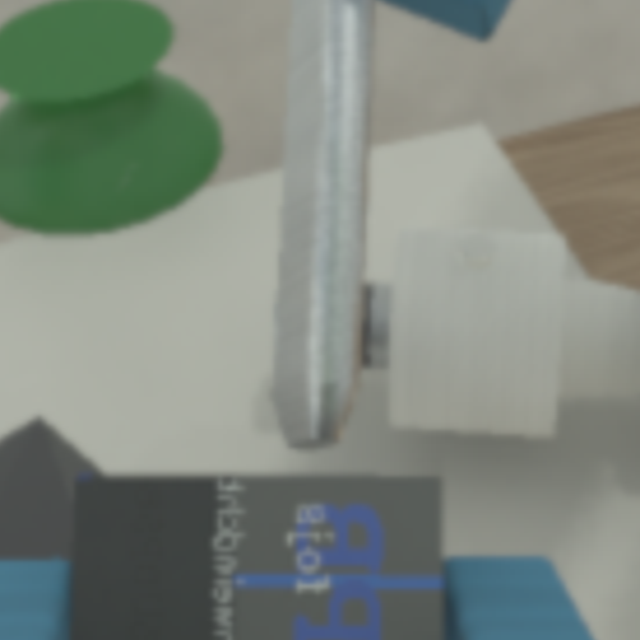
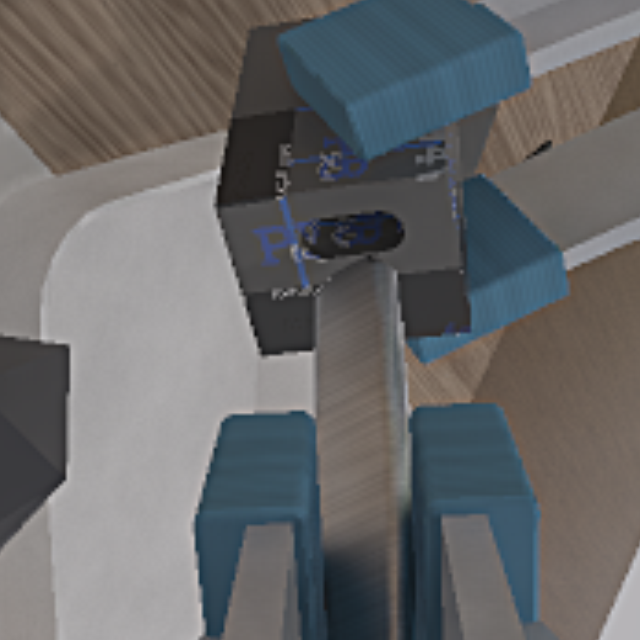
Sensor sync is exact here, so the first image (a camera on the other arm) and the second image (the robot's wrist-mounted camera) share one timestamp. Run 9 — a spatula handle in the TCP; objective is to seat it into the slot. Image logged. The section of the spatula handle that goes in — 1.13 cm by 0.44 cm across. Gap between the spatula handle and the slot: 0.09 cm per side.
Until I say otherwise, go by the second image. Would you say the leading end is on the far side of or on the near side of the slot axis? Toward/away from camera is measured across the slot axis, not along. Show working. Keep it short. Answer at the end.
The second image: leading end at (354, 272), slot at (352, 235)
The first image: leading end at (312, 445), slot at (341, 503)
Let g be the gap along the axis, d the offset away from the second image's camera, and s the offset to the right in the second image
s ≈ 0.4 mm
In the second image it looks 4.6 mm out along the axis: 0.59 g + 0.8 d = 4.6
In the first image it looks 4.5 mm out along the axis: 0.99 g - 0.04 d + 0.16 s = 4.5
Solving: g = 4.6 mm, d = 2.4 mm
=> far side
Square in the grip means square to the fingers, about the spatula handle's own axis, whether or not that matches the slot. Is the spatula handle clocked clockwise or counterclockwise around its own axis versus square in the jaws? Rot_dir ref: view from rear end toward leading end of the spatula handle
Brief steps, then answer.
Across its leading end, its midline runs from (332, 284) to (377, 260)
Square in the fingers, that would run from (327, 273) to (381, 271)
So it's rolled about 31° counterclockwise
=> counterclockwise
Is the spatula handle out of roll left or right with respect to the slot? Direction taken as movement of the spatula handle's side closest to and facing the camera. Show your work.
Across its leading end, its midline runs from (332, 284) to (377, 260)
Matched to the slot, that would run from (328, 276) to (381, 268)
So it's rolled about 23° left
=> left
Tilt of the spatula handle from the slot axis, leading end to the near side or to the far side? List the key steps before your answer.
If it were straight, the spatula handle would be seen about 38° from end-on
It's seen about 36° from end-on
Its rear end leans 38 - 36 = 2° to the near side, so its leading end points to the far side
=> far side
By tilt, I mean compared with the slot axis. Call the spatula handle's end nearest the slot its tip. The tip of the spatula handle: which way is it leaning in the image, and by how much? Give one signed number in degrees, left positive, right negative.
3°
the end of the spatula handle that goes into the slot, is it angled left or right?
left
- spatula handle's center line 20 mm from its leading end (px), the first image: (324, 198)
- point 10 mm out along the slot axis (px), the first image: (343, 377)
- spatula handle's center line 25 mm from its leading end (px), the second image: (361, 406)
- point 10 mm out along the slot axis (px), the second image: (350, 285)
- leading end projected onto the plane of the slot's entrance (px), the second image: (355, 250)
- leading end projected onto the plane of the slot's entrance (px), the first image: (311, 503)
